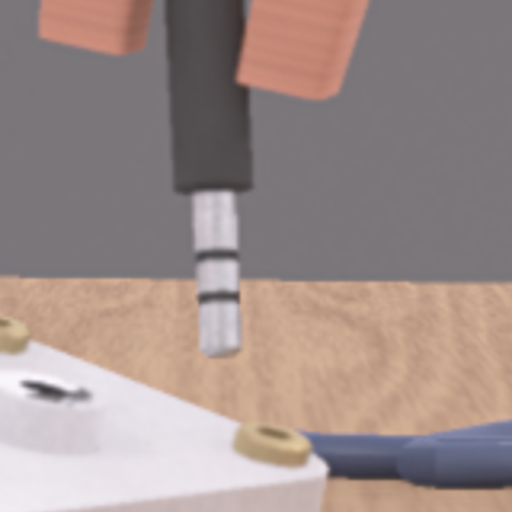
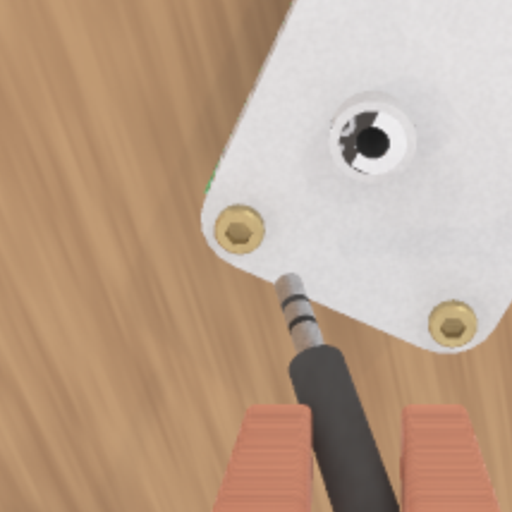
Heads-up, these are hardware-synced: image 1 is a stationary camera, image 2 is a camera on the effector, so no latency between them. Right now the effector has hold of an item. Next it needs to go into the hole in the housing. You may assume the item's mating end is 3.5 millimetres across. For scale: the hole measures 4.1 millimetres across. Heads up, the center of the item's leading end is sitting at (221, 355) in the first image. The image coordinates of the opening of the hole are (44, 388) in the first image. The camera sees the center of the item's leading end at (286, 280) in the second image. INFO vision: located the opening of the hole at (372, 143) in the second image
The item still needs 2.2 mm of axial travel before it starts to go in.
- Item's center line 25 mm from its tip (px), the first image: (207, 58)
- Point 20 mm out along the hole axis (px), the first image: (94, 145)
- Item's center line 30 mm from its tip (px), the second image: (355, 477)
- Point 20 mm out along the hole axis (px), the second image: (369, 211)
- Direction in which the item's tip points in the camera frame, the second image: [-0.28, -0.67, 0.68]
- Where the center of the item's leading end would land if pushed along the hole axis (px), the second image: (288, 272)
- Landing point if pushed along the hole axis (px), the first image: (216, 381)
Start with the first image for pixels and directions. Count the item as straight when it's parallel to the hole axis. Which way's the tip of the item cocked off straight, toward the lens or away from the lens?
Toward
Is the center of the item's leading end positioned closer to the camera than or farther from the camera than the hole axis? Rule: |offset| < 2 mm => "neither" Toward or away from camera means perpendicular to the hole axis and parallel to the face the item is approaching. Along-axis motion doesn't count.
Farther
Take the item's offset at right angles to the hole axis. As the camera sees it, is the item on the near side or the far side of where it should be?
the far side
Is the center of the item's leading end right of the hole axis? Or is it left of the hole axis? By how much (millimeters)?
Right, 13.4 mm
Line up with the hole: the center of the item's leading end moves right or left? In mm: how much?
Left, 13.4 mm
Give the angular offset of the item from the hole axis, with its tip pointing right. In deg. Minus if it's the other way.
14
